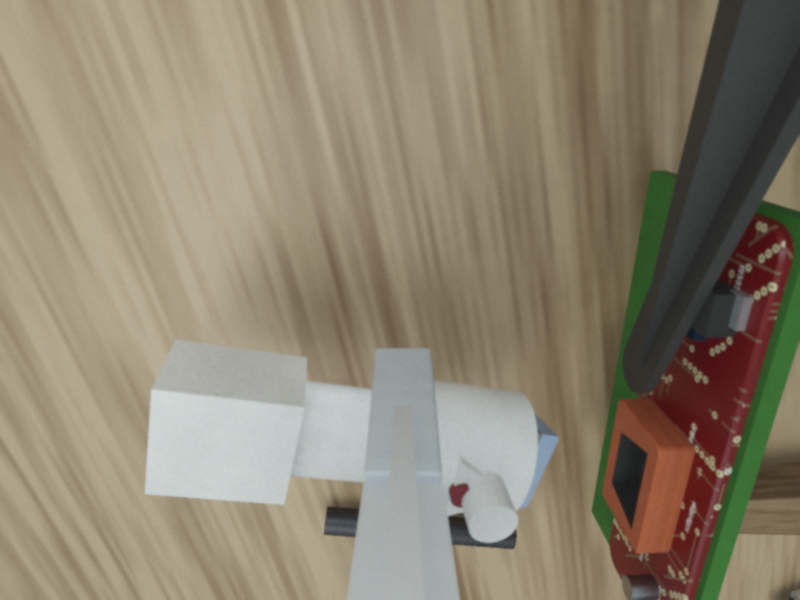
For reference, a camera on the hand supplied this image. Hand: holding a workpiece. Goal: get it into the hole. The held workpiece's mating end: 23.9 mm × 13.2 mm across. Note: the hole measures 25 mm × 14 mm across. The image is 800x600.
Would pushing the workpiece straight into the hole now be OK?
No. Tilt the workpiece's tail end 7.1 deg toward the bottom of the picture and 12.8 deg to the far side, pivoting on its tip. Twist it 3.9 deg counterclockwise, as seen from its tail end. Shift the workpiece 6 mm toward the bottom of the picture and 5 mm to the far side. Then guide it straight in.
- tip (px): [534, 455]
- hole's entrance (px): [627, 474]
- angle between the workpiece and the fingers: 82.6 deg
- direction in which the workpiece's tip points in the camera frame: [0.96, 0.16, 0.22]
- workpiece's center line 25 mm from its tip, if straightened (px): [439, 458]
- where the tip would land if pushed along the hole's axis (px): [631, 451]
